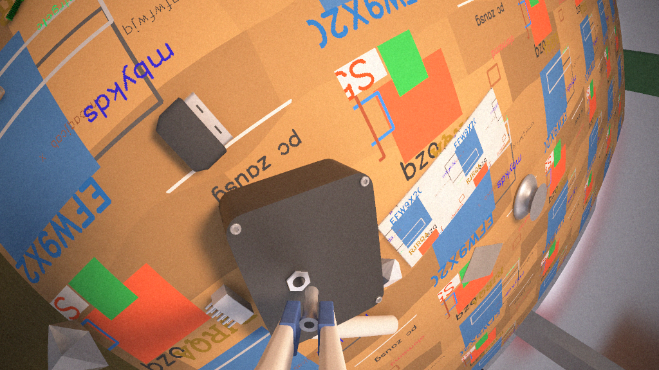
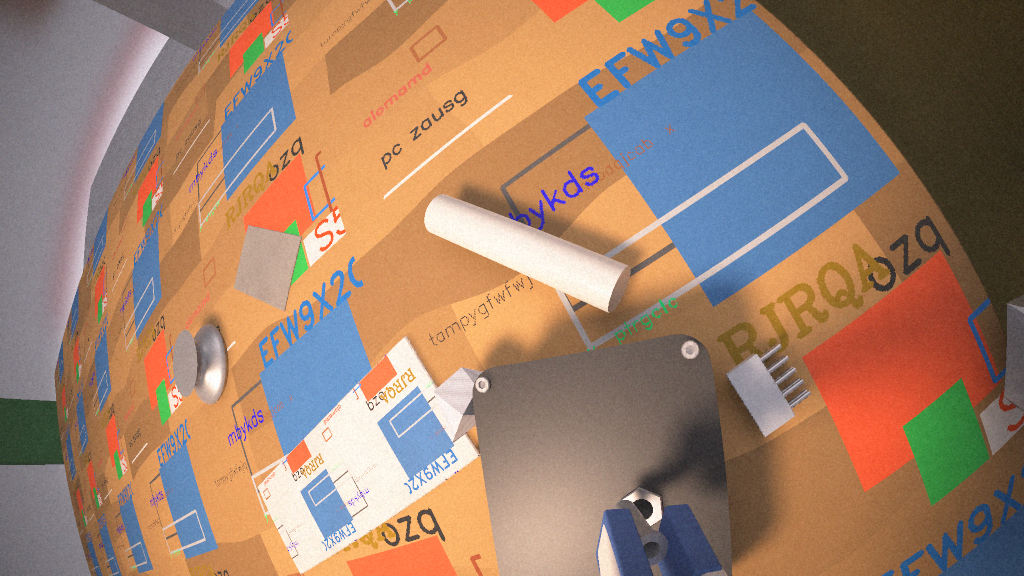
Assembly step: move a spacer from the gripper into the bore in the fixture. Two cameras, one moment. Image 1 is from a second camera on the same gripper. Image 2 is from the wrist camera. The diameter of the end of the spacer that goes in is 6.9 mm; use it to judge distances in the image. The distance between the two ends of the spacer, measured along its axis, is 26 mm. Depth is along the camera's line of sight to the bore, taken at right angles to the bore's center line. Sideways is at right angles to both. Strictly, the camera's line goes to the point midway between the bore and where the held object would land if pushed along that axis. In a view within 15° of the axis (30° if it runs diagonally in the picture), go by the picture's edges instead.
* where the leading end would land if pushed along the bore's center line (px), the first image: (306, 283)
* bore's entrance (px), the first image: (298, 281)

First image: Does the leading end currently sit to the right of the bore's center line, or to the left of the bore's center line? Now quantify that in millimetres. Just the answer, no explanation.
right, 2.9 mm
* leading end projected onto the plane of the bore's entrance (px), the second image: (629, 502)

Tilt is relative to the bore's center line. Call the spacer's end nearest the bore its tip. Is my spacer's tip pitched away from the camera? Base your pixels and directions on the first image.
Yes.

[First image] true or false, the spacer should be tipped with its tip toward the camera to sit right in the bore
true
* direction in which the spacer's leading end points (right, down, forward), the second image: [0.00, 0.10, 1.00]
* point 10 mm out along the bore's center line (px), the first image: (305, 292)
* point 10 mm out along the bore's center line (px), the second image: (635, 521)
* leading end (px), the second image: (624, 510)
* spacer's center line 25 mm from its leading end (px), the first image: (309, 323)
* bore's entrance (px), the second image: (641, 509)

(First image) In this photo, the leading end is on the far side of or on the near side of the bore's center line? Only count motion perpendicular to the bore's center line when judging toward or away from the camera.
far side

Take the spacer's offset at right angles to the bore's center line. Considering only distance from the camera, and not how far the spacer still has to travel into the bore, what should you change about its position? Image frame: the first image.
Move it closer to the camera
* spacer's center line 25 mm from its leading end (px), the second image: (649, 548)
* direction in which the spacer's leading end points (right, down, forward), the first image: [0.00, -0.28, 0.96]
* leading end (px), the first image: (311, 291)

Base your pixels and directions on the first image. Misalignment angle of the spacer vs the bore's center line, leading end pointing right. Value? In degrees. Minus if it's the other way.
22
